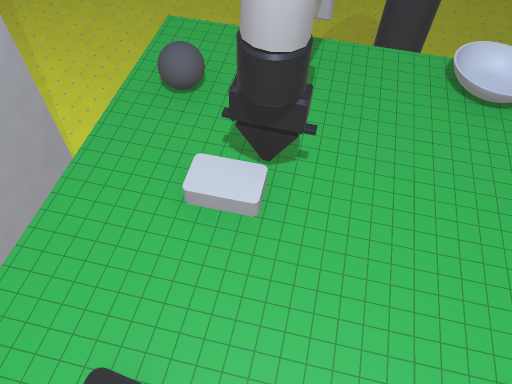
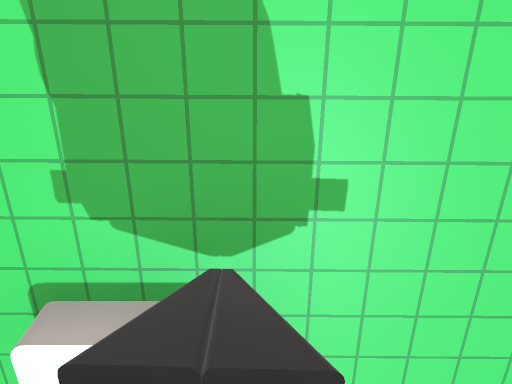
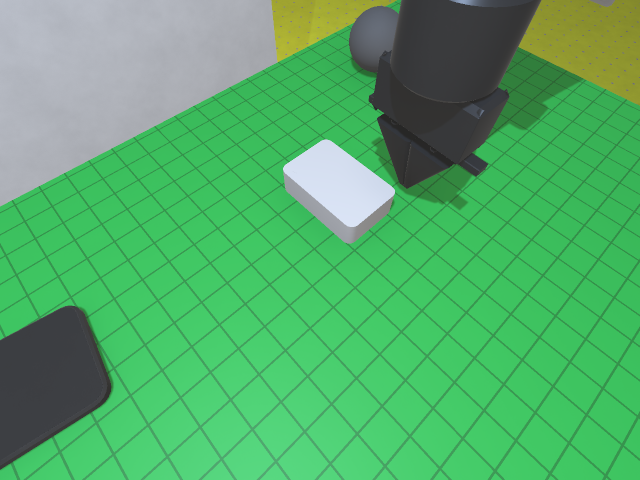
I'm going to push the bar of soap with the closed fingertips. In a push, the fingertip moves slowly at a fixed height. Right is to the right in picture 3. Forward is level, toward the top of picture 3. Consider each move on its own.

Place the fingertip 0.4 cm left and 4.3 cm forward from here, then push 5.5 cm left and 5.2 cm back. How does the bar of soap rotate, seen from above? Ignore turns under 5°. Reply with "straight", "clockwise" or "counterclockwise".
straight

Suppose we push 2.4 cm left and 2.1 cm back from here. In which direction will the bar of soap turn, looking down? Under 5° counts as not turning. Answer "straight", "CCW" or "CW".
CW

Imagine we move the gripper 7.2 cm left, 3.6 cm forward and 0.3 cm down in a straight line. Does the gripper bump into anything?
Yes.

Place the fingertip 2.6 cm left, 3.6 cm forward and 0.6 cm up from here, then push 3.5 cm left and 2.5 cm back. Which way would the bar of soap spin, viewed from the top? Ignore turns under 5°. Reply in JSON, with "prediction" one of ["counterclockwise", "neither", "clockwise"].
{"prediction": "counterclockwise"}

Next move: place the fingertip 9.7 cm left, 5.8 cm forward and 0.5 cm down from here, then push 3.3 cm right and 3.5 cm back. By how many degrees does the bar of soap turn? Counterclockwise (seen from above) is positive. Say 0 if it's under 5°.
-9

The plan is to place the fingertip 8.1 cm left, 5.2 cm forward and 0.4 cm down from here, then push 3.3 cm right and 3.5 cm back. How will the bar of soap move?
It slides, and turns clockwise by about 25° (seen from above).

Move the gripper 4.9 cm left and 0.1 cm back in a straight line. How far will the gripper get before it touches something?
About 1.9 cm

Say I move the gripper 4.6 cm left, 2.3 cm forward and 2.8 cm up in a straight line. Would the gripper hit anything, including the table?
No

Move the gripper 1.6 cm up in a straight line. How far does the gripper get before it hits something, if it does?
All the way
